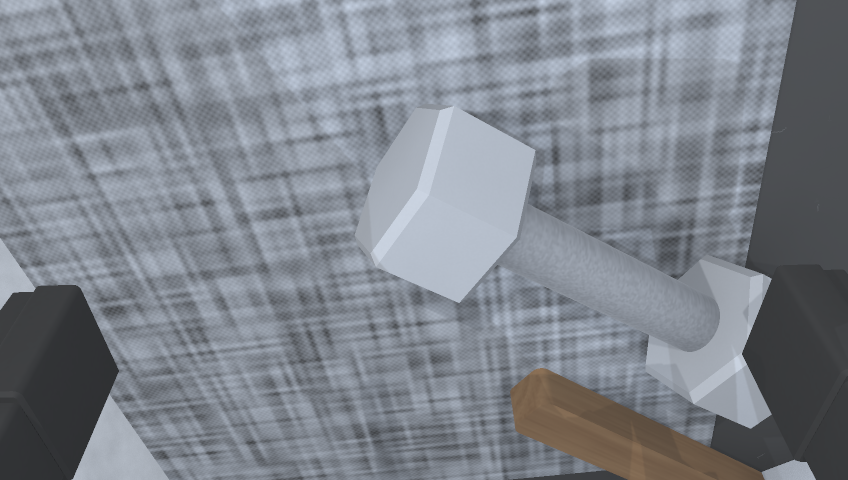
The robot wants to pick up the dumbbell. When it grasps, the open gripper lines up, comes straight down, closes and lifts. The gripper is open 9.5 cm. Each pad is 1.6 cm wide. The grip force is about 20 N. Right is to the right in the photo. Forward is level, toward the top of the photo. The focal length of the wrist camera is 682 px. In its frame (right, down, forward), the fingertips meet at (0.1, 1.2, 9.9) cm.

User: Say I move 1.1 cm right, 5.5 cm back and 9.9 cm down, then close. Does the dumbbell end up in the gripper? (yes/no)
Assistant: no

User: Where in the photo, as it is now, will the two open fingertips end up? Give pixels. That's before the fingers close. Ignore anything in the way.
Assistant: (302, 219) and (609, 210)

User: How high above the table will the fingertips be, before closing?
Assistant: 4.7 cm

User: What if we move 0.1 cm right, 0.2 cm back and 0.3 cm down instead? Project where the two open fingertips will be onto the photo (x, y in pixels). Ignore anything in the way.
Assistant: (117, 322) and (748, 304)

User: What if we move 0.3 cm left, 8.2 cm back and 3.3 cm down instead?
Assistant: (231, 456) and (599, 446)

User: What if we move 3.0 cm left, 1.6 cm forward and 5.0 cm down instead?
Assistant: (9, 76) and (516, 61)

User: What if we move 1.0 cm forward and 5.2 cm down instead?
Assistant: (180, 97) and (667, 83)
